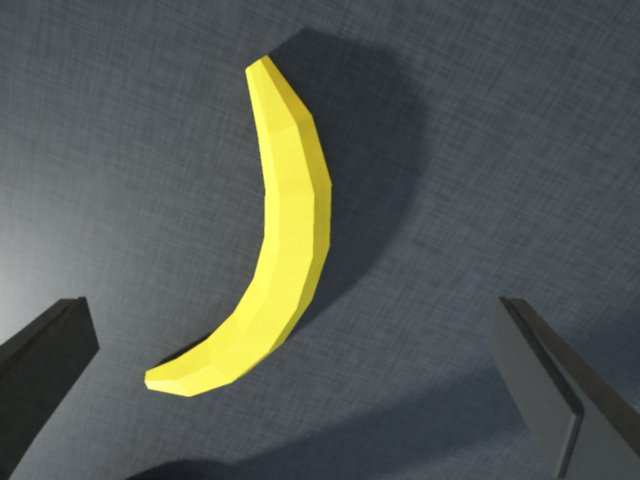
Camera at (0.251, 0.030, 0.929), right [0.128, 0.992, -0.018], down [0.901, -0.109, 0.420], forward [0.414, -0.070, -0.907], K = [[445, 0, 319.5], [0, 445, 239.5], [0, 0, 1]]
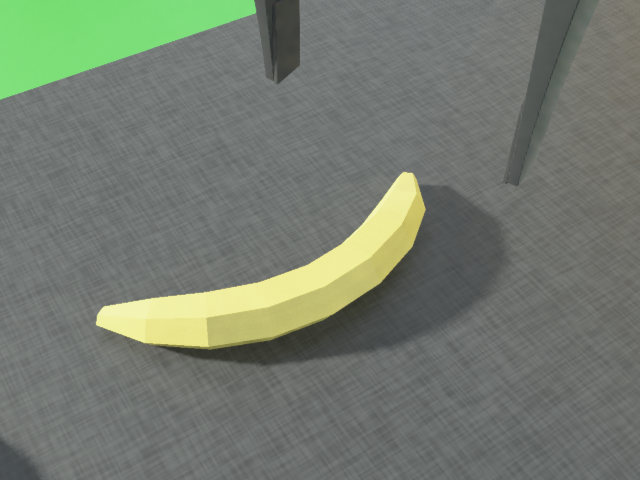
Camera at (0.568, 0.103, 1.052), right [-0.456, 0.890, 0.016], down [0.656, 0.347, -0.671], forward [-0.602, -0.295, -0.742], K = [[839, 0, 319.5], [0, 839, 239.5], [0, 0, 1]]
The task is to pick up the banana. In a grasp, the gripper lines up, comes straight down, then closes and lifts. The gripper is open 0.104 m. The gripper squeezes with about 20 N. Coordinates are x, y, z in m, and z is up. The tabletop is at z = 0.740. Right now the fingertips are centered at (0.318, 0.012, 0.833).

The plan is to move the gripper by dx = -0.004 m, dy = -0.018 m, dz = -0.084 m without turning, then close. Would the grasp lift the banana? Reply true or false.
true

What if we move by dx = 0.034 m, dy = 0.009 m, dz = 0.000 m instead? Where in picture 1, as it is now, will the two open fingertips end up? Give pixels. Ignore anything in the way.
(161, 414) and (519, 416)

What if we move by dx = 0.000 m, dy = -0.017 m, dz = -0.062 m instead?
(129, 233) and (395, 232)
